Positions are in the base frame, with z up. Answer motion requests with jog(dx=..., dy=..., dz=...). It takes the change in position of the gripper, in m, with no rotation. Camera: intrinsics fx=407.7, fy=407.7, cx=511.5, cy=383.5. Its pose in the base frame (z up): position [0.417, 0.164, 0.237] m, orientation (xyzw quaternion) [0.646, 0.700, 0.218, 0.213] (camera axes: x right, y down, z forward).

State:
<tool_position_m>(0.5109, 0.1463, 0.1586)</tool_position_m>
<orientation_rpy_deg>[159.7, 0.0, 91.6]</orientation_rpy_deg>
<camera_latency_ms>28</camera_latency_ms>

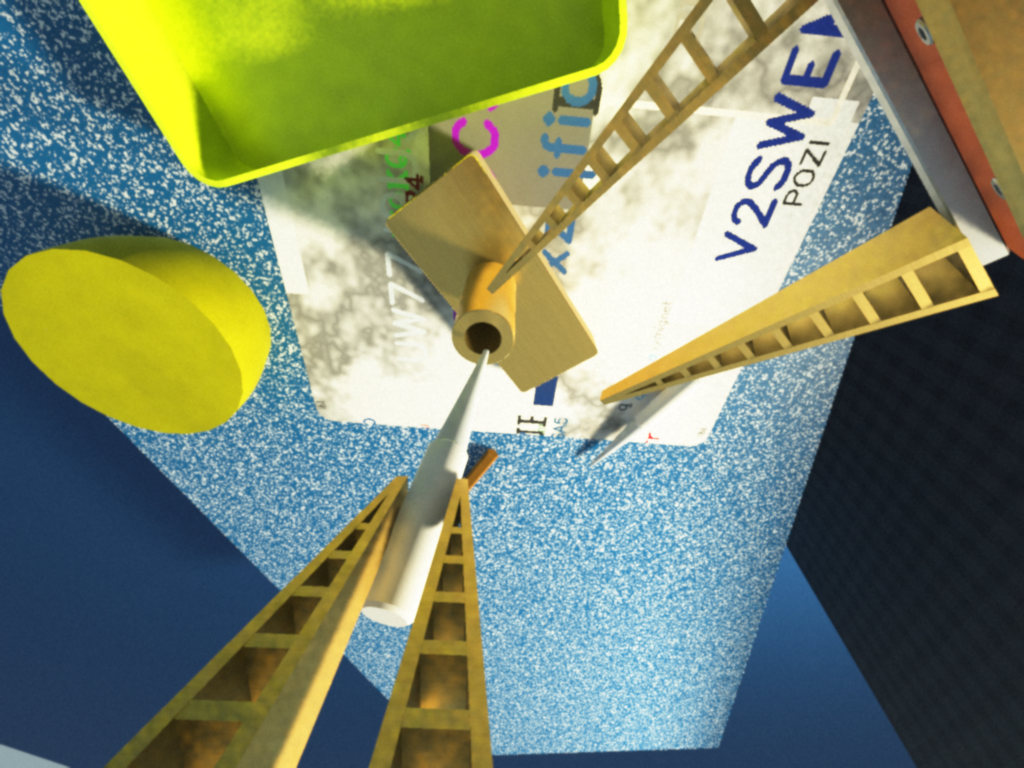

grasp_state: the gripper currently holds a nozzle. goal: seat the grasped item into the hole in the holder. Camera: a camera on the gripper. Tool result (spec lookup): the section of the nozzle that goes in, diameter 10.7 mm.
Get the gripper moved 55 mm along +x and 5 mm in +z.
jog(dx=0.0550, dy=0.0000, dz=0.0050)
